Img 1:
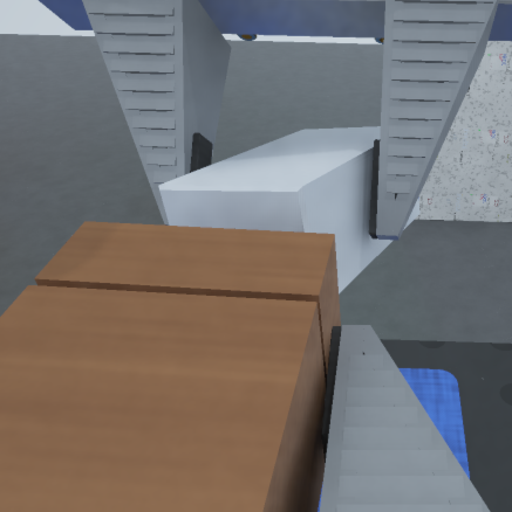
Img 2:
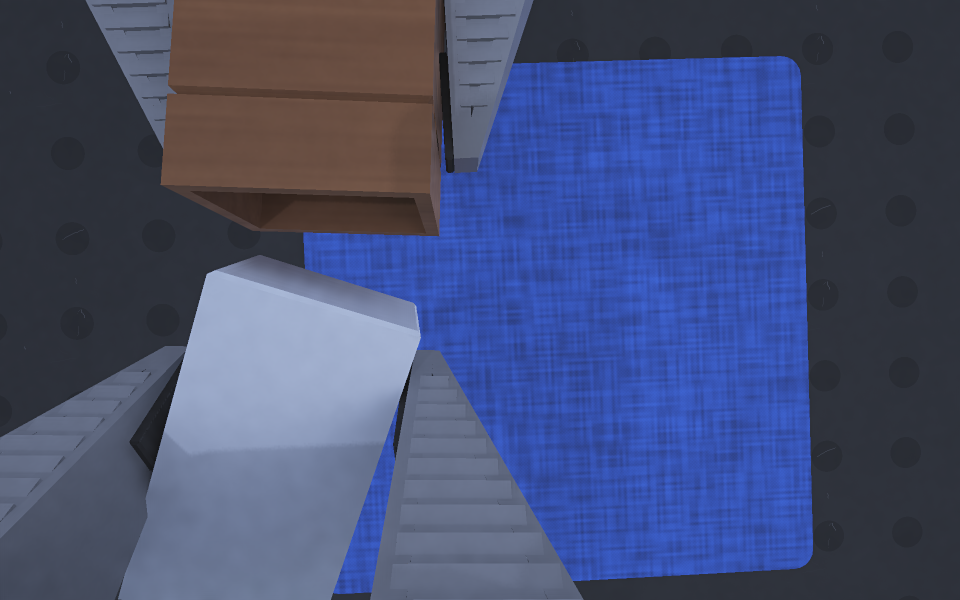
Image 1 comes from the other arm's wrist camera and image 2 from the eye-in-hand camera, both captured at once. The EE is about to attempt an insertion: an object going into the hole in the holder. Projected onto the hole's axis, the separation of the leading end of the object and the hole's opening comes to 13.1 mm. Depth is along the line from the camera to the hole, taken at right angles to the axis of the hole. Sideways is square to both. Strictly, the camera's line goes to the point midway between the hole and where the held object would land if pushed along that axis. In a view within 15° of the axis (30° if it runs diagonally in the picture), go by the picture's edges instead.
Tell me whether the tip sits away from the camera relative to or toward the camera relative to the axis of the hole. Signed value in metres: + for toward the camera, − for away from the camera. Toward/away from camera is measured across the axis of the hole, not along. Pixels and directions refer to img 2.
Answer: 0.0015
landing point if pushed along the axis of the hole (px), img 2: (335, 214)
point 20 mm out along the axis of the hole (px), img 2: (321, 330)
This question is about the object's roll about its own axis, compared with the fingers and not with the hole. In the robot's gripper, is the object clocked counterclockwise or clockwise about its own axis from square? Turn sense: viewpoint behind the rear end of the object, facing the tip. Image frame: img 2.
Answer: clockwise
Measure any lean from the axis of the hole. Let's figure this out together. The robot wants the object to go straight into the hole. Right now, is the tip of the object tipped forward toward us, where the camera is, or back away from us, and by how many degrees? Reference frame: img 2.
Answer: Forward toward us, 17 degrees.
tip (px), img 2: (331, 289)
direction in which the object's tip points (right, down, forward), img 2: [0.33, -0.93, -0.13]
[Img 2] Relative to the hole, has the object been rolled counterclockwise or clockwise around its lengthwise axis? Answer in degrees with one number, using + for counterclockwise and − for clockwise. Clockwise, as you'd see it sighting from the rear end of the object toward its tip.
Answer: -10
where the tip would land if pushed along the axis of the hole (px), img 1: (214, 295)
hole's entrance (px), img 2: (326, 215)
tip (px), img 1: (237, 247)
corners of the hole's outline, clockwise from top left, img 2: (189, 190), (414, 197), (426, 233), (260, 228)
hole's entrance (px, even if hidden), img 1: (225, 300)
